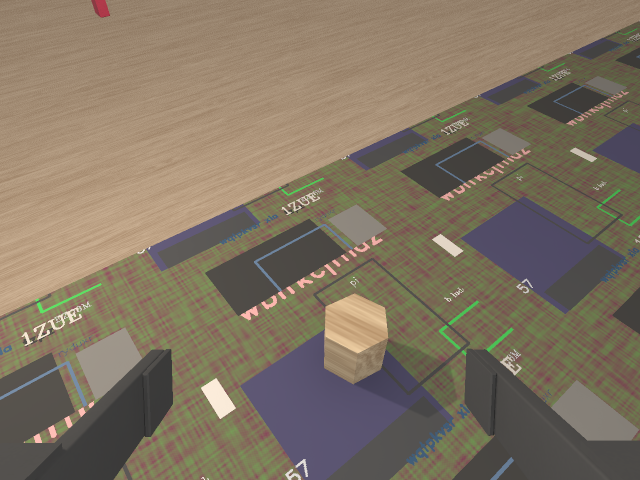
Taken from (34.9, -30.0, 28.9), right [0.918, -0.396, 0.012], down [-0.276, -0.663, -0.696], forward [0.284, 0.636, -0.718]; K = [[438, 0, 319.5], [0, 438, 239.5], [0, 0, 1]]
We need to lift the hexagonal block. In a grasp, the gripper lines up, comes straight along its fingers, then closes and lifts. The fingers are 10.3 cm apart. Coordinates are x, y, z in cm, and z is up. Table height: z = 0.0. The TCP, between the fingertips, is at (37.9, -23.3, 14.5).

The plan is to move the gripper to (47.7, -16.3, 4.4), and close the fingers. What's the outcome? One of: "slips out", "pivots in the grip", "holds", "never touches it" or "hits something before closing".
hits something before closing

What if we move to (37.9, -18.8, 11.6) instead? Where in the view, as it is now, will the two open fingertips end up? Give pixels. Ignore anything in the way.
(169, 323) and (391, 323)

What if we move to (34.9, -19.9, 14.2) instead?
(79, 333) and (346, 333)

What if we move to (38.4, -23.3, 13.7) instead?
(189, 383) and (468, 382)

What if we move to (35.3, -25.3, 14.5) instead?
(96, 464) and (433, 462)

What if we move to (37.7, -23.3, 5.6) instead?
(208, 463) and (415, 462)

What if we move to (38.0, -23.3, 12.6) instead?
(185, 399) and (453, 398)
